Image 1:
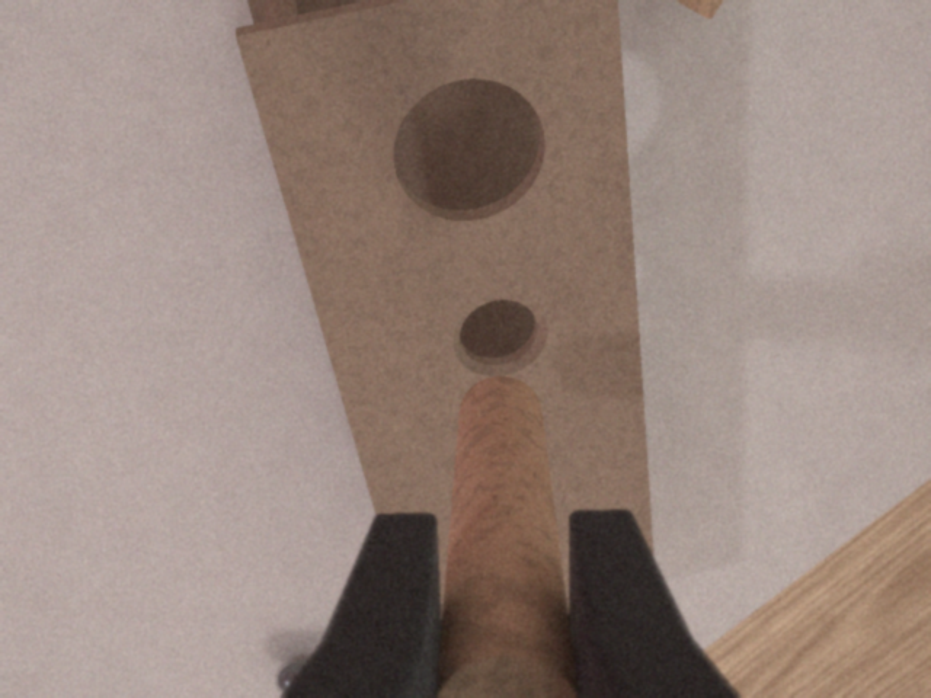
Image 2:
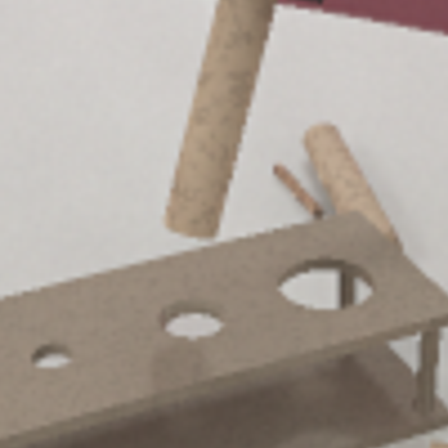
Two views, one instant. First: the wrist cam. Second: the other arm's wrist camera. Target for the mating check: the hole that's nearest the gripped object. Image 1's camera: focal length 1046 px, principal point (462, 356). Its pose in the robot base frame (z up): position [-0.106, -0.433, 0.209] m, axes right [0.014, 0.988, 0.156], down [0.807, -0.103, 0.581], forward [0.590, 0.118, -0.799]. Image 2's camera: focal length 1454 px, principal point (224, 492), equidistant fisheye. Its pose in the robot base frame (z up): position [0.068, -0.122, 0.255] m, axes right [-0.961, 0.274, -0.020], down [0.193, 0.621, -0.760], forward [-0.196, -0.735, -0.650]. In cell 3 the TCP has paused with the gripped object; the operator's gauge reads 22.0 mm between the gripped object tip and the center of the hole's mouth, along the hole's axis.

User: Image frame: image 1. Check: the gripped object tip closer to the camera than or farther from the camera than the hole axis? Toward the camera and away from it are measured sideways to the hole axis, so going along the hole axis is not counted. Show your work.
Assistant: Image 1: leading end at (500, 415), hole at (500, 337)
Image 2: leading end at (189, 229), hole at (193, 317)
Let g be the gap along the axis, d the offset away from image 1's camera, and s the offset to the right in image 1
s ≈ -3.8 mm
In image 1 it looks 11.6 mm out along the axis: 0.6 g + 0.8 d + 0.01 s = 11.6
In image 2 it looks 20.7 mm out along the axis: 0.83 g - 0.26 d - 0.49 s = 20.7
Solving: g = 22.1 mm, d = -2.0 mm
Answer: Closer
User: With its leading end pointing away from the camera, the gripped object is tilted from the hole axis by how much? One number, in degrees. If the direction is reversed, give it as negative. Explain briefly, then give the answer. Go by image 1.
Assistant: Leading end at (500, 415)
50 mm back along its center line: (504, 575)
If it were straight, that would be at (578, 678)
The difference has a component of 96.3 px closer to the camera
At about 5.53 px/mm, that's 96.3 / 5.53 = 17.4 mm
Its rear end leans asin(17.4 / 50) = 20° that way, so its leading end points farther from the camera
Answer: 20
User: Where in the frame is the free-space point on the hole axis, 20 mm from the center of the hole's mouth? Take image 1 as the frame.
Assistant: (523, 408)
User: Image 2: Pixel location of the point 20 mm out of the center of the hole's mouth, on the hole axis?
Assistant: (190, 246)
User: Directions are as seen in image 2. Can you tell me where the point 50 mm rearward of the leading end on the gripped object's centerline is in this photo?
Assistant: (241, 23)
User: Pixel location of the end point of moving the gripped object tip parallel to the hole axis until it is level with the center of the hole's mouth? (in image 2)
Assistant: (192, 308)
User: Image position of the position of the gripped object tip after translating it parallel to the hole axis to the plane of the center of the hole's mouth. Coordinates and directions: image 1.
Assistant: (477, 336)
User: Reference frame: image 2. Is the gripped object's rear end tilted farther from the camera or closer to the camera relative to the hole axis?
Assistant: Farther
